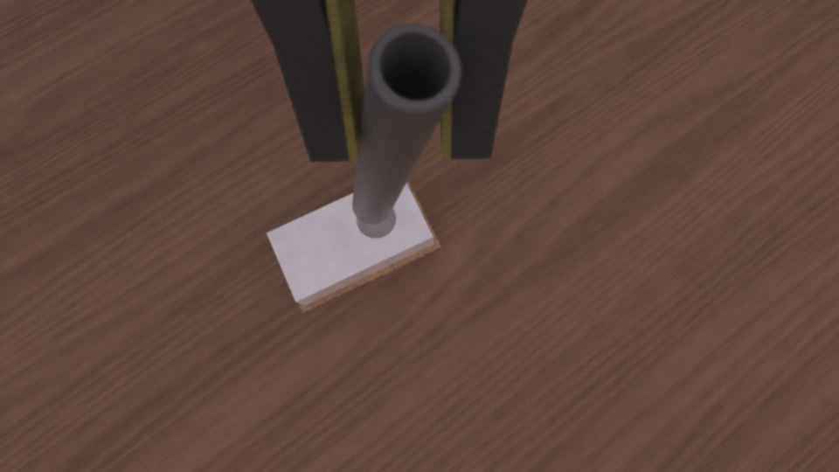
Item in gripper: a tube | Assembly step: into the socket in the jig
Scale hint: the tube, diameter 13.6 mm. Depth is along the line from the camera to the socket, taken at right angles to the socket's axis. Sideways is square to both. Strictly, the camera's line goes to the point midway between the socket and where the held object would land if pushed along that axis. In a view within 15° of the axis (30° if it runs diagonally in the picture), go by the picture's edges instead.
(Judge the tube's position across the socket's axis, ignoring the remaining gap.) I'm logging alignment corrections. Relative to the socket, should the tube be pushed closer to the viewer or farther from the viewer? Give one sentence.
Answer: It should be pushed farther from the viewer.
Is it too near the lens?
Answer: Yes
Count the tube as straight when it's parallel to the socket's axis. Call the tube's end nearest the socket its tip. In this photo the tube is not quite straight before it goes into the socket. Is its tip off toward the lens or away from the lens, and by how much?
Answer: Away from the lens, 9°
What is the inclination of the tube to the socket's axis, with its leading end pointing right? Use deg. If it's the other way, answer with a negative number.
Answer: -7
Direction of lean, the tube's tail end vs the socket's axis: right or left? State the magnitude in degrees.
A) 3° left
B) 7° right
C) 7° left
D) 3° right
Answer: B
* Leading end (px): (371, 205)
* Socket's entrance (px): (376, 218)
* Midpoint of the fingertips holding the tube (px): (401, 131)
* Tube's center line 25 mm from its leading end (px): (376, 189)
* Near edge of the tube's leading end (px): (379, 223)
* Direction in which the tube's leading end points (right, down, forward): [-0.15, 0.13, 0.98]
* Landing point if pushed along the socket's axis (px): (379, 222)
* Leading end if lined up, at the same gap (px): (368, 201)
